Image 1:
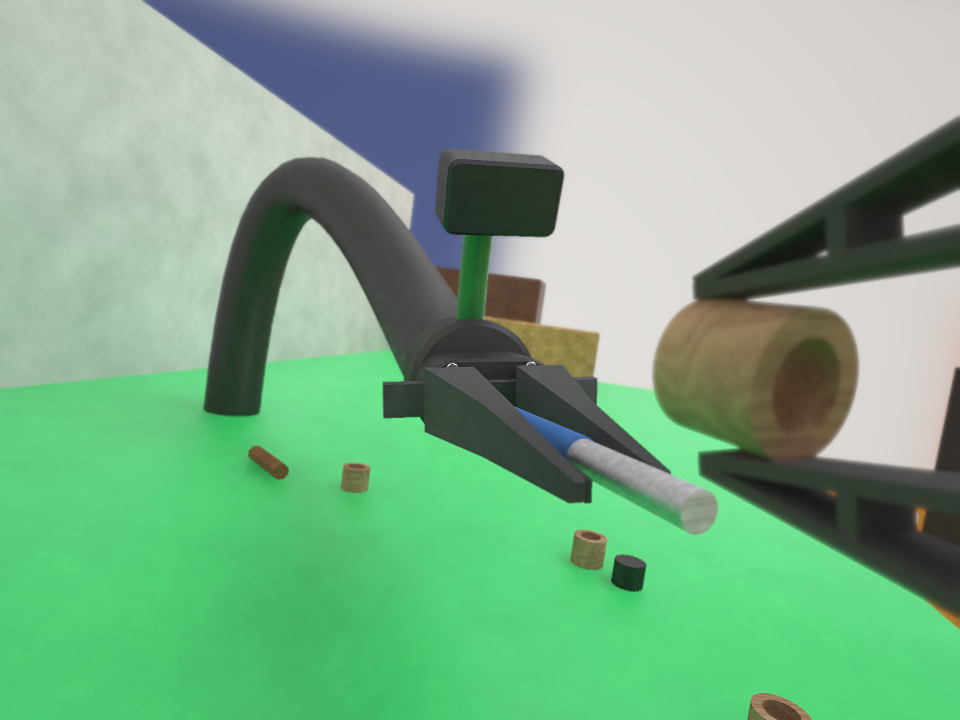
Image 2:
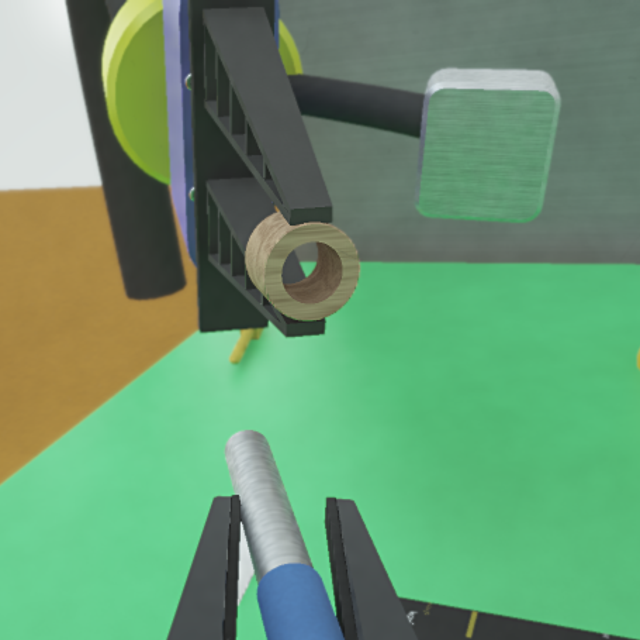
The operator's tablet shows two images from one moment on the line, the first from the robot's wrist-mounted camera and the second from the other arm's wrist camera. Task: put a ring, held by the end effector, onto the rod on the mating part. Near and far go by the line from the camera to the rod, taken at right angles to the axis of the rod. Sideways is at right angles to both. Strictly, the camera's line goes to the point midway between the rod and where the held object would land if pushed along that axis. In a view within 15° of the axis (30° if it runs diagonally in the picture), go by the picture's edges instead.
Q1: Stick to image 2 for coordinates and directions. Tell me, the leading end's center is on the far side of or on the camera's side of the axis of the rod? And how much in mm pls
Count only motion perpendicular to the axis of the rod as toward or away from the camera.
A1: camera's side, 21.5 mm
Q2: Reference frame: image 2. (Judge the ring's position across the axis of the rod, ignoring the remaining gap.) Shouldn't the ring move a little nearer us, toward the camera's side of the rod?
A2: No
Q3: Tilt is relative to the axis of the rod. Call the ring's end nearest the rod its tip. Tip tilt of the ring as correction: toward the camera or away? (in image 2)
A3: As correction, the tip should be tilted 2° away from the camera.
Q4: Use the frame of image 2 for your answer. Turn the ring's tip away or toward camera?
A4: away
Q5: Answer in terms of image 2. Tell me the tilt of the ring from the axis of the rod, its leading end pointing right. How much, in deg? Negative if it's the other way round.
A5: 5
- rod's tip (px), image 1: (699, 512)
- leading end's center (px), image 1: (702, 363)
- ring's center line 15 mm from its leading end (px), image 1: (792, 383)
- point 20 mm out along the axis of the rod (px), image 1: (790, 555)
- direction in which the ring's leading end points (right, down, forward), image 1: [-0.43, -0.17, 0.89]
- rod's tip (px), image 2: (247, 450)
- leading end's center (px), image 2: (312, 273)
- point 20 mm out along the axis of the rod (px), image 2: (233, 405)
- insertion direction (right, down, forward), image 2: [0.12, 0.40, -0.91]
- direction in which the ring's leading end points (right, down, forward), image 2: [0.18, 0.33, -0.93]
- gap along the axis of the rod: 15.2 mm
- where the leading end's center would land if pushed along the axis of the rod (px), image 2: (330, 297)
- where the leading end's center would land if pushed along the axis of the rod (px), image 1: (640, 354)
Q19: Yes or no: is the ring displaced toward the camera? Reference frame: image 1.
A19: Yes
